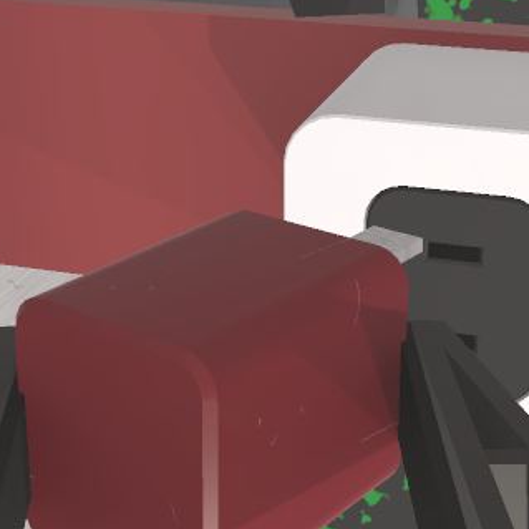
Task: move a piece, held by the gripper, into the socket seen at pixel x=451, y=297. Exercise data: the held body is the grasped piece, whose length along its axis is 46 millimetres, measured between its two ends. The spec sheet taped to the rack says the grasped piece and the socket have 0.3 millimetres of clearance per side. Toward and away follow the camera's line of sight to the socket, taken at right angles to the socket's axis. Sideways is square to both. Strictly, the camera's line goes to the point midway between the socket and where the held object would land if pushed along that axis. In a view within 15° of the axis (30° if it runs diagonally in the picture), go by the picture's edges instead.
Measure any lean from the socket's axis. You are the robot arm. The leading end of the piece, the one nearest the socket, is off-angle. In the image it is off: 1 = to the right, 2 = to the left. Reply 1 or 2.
1
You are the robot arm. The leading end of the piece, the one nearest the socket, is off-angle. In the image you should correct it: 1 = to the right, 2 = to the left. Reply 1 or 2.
2
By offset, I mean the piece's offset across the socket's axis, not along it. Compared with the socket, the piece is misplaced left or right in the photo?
Left
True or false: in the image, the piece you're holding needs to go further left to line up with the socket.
False
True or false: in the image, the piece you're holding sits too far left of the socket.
True
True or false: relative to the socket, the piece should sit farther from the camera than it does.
True
